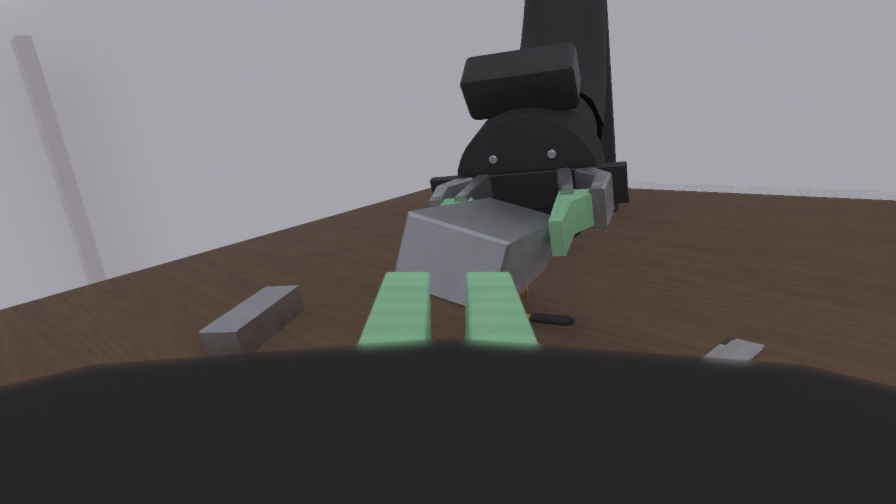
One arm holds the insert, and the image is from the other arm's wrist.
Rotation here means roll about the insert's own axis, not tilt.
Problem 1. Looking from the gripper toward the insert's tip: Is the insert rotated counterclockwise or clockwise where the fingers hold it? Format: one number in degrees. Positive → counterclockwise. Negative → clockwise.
19
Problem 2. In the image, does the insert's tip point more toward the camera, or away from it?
toward
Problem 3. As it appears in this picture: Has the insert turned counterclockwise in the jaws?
no
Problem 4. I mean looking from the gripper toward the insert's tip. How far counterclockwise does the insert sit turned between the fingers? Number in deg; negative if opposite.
19
